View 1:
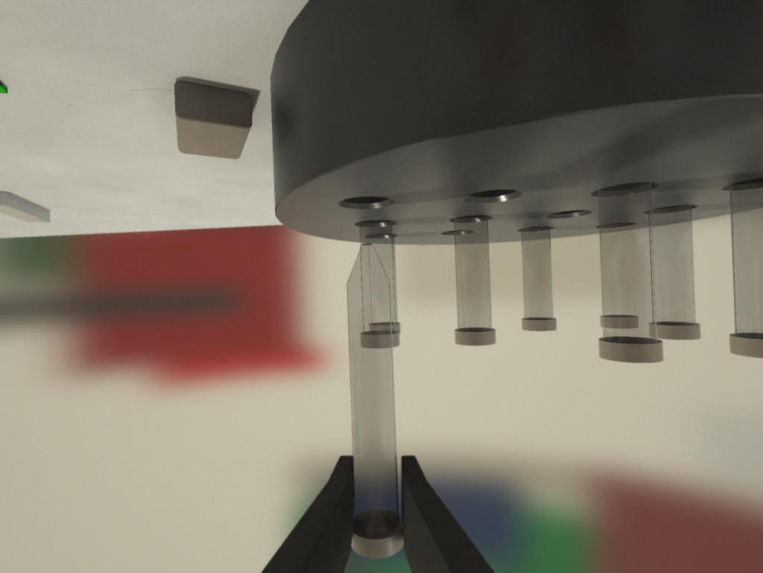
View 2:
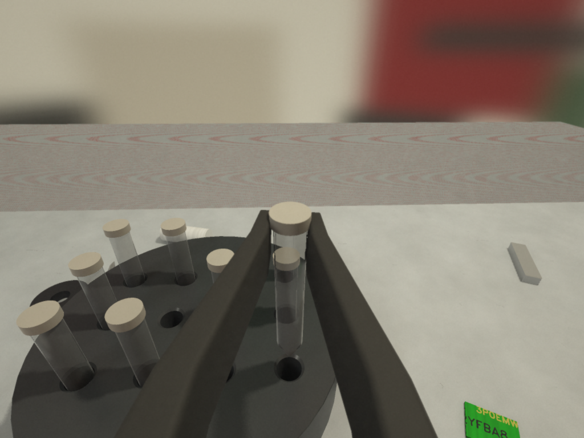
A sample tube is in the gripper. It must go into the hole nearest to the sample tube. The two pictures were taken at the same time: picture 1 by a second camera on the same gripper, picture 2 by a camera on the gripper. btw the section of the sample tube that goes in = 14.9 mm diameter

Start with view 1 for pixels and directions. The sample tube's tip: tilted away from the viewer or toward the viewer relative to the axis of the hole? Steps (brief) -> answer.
Tip at (367,244)
50 mm back along its center line: (372,390)
If it were straight, that would be at (372,388)
The difference has a component of 1.3 px toward the viewer
At about 0.77 px/mm, that's 1.3 / 0.77 = 1.7 mm
Its rear end leans asin(1.7 / 50) = 2° that way, so its tip points away from the viewer
So: away
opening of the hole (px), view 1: (366,203)
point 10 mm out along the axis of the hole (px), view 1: (367,232)
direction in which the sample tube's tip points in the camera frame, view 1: [-0.04, -1.00, 0.03]
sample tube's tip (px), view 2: (289,353)
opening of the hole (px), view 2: (289,367)
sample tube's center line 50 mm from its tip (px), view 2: (289,295)
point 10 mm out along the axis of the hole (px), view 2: (289,357)
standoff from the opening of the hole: 14.2 mm
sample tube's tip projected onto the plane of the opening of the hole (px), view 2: (289,367)
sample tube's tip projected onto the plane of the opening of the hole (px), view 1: (365,203)
